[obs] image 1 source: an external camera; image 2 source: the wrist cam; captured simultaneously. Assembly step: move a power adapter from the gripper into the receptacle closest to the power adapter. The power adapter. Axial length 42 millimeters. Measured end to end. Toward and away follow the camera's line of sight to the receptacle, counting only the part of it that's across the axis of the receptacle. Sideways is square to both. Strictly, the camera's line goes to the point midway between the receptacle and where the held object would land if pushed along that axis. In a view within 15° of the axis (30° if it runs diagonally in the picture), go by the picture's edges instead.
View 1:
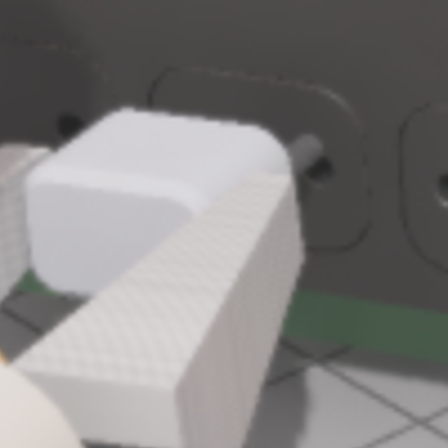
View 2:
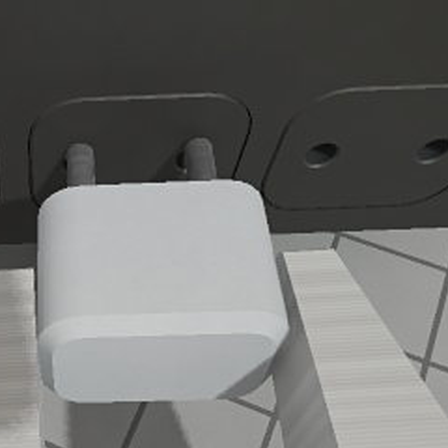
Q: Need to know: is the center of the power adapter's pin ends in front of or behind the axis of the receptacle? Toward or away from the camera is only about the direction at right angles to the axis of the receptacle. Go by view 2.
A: In front

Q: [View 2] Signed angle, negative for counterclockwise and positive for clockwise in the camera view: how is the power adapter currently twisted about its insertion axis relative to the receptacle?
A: -3°

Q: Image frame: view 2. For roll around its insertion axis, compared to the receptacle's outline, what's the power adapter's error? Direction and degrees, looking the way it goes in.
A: Counterclockwise 3°

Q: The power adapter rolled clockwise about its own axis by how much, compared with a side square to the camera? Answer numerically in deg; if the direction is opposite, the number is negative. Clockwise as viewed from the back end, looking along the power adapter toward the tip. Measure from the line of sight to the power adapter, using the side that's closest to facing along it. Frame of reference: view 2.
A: +8

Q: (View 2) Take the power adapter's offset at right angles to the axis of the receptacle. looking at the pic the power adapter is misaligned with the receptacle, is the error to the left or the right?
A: to the right

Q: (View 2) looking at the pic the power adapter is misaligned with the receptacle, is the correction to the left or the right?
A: to the left

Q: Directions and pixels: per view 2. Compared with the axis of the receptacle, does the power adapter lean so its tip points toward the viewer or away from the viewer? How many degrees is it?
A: 5 degrees away

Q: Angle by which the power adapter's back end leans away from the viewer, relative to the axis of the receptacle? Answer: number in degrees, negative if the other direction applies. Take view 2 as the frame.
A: -5

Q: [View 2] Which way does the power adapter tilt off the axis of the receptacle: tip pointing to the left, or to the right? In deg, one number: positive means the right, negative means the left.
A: +1

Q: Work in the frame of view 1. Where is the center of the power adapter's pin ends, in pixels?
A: [255, 139]

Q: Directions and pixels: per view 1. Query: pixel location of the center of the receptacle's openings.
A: [258, 160]

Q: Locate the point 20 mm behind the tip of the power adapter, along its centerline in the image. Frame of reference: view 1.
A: [190, 188]

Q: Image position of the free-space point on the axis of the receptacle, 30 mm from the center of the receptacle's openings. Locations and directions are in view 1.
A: [170, 251]

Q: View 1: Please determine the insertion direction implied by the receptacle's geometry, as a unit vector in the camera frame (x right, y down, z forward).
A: [0.31, -0.50, 0.81]

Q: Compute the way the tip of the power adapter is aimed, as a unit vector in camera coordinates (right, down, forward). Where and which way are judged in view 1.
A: [0.35, -0.42, 0.84]

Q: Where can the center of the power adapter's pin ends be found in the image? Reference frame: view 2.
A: [138, 149]

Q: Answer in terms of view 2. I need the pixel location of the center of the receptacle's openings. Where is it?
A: [134, 162]

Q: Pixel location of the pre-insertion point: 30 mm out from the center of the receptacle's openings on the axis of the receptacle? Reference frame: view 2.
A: [154, 316]

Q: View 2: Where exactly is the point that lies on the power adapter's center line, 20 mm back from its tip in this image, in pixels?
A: [147, 243]

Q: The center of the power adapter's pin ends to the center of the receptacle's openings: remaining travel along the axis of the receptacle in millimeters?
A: 0.7 mm

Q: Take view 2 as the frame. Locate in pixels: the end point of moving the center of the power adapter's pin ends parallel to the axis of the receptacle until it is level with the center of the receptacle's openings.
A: [137, 145]

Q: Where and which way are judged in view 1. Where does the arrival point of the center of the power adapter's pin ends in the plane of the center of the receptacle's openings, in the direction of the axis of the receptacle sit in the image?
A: [256, 137]

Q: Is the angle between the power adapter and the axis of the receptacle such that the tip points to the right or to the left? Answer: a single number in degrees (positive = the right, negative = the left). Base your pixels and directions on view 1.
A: +5

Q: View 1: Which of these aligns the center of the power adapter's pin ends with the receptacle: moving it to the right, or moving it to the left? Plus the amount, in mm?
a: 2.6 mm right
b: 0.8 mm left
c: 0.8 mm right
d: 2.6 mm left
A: a
